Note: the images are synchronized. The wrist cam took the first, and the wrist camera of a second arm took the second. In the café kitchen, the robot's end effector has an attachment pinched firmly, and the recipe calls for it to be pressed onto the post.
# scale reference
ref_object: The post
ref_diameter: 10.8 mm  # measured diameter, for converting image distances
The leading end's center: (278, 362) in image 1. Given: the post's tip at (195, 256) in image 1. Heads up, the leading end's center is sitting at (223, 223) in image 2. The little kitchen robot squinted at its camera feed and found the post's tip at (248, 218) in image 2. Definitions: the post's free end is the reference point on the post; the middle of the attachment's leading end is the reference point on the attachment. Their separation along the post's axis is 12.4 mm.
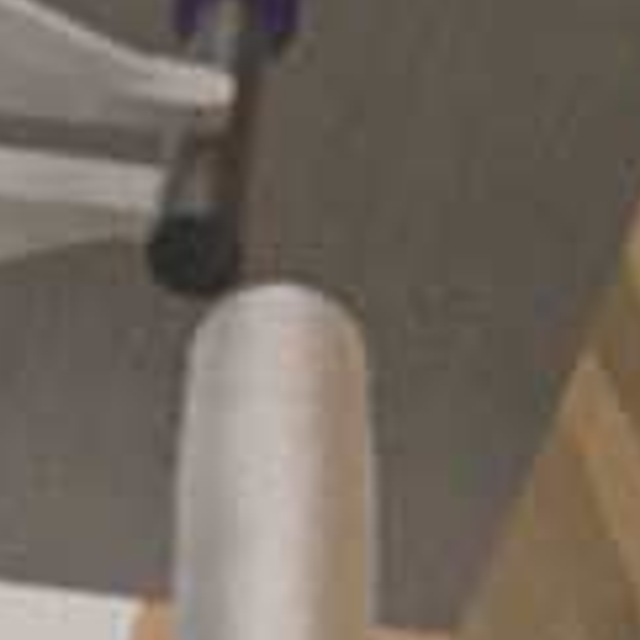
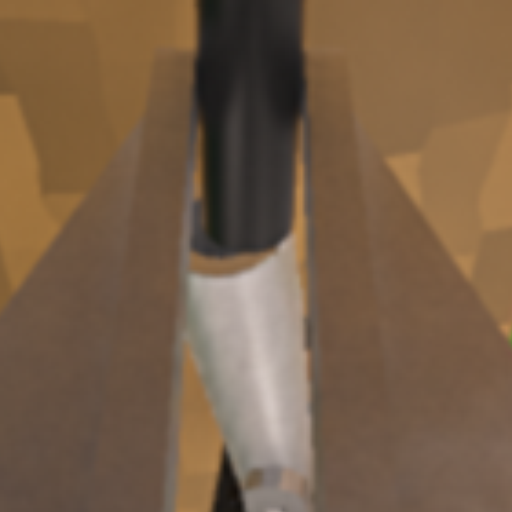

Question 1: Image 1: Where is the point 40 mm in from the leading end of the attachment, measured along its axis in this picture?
(274, 608)

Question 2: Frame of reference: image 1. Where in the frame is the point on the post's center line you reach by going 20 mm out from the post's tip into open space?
(177, 367)

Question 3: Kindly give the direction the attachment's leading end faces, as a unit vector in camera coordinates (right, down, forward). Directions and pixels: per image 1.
[0.02, -0.54, 0.84]

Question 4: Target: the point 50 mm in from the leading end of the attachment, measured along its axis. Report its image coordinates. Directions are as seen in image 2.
(263, 414)

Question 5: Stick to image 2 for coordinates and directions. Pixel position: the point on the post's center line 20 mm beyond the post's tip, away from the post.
(247, 319)

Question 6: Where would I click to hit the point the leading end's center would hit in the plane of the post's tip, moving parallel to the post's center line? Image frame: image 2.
(222, 157)

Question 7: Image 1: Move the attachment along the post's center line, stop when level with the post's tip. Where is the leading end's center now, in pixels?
(283, 295)

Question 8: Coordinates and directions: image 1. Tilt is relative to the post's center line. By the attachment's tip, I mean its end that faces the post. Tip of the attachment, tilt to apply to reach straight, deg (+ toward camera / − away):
6.9°

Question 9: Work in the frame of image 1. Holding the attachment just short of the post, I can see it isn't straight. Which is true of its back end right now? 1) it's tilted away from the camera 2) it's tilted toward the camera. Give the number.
2

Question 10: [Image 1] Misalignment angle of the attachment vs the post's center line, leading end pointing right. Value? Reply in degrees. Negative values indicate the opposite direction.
-1.3

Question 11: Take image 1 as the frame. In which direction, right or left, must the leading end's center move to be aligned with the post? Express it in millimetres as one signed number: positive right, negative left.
-9.8

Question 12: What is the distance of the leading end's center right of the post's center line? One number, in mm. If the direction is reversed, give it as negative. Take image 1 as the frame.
9.8

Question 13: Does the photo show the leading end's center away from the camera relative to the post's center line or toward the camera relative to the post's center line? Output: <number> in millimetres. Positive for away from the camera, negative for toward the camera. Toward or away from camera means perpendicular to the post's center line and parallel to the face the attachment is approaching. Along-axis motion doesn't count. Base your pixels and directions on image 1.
3.5

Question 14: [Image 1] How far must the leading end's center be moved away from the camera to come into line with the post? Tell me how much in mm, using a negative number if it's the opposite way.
-3.5

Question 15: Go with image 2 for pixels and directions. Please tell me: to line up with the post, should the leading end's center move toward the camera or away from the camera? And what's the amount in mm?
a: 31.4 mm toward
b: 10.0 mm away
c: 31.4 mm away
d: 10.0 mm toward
d

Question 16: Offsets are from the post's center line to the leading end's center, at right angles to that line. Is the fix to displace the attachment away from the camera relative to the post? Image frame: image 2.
No

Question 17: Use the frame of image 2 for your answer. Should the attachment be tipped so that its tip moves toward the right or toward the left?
Its tip should move toward the right.

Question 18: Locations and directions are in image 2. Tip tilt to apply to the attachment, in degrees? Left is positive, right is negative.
-6.9°
